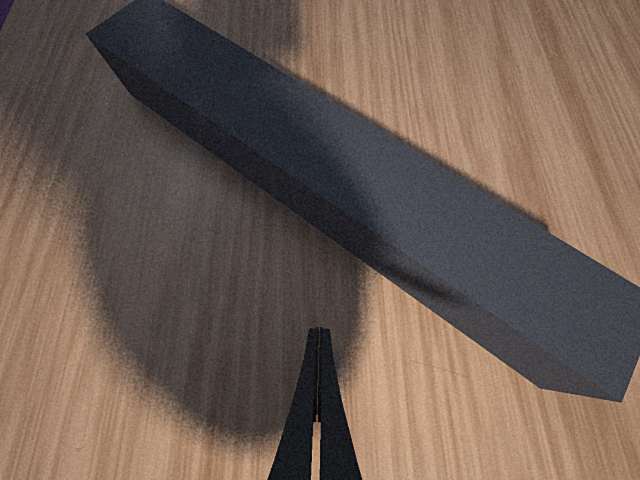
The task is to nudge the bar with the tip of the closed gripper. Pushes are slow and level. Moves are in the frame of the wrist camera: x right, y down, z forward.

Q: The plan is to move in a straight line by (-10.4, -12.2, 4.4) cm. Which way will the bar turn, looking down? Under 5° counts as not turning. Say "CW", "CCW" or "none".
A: none

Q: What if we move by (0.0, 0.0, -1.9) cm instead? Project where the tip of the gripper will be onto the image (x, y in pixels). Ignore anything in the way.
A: (319, 355)

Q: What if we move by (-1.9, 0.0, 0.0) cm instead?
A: (264, 335)

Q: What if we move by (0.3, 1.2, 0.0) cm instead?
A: (329, 368)
